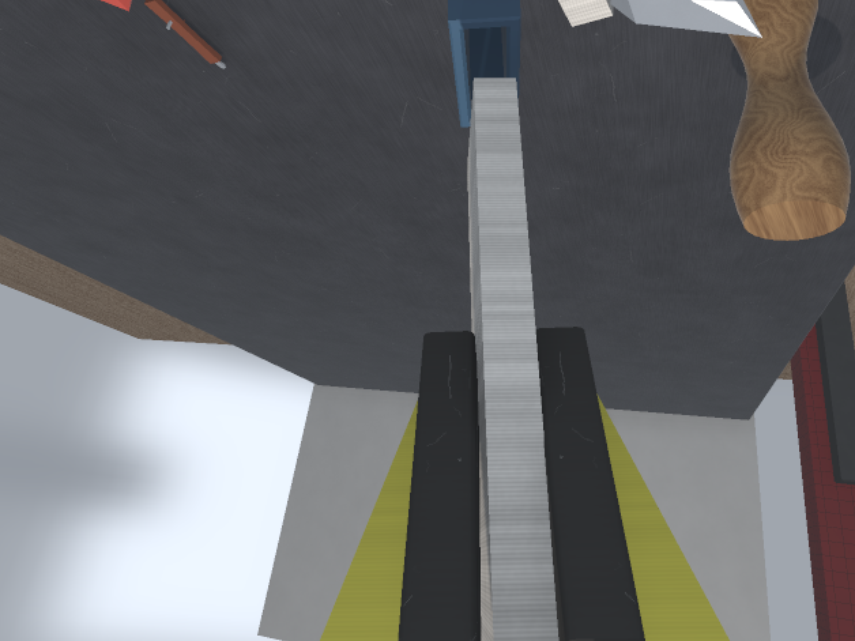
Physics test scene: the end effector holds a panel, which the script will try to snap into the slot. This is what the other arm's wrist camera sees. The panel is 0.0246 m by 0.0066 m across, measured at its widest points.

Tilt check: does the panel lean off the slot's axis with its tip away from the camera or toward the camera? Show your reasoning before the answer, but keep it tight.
Tip at (489, 125)
50 mm back along its center line: (504, 428)
If it were straight, that would be at (503, 431)
The difference has a component of 2.3 px toward the camera
At about 1.03 px/mm, that's 2.3 / 1.03 = 2.2 mm
Its back end leans asin(2.2 / 50) = 3° that way, so its tip points away from the camera
Answer: away

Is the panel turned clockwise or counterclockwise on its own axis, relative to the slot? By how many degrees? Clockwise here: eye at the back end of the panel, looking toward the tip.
clockwise, 6 degrees

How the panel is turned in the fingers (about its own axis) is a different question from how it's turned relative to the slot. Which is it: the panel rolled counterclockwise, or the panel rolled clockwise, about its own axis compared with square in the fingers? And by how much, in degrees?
clockwise, 6 degrees

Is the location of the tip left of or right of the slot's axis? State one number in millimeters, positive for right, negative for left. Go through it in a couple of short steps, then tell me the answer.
Tip at (489, 125), slot at (487, 79)
Gap along the axis ≈ 9.9 mm
Pushed straight in, it lands at (487, 79)
Its miss has a component of 0.2 px left
Scale that way ≈ 5.61 px/mm
Offset = 0.2 / 5.61 = 0.0 mm
Answer: 0.0

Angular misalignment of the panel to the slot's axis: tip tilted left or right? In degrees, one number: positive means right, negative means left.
0
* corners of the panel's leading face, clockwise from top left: (473, 77), (516, 77), (502, 165), (467, 165)
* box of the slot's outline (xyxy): [463, 29, 506, 121]
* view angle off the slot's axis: 51 degrees
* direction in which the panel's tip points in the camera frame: [-0.02, -0.87, 0.48]
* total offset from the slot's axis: 0.0 mm
